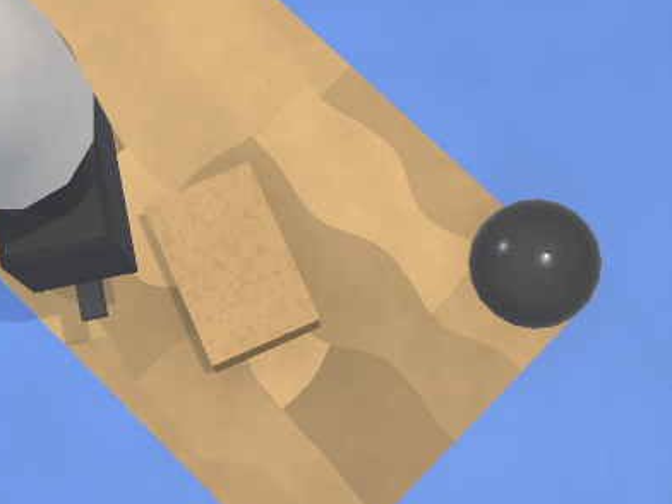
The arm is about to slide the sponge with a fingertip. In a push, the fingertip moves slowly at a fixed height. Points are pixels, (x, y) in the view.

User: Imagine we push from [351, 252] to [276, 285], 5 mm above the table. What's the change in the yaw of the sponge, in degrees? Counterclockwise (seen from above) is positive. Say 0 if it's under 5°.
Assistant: -15
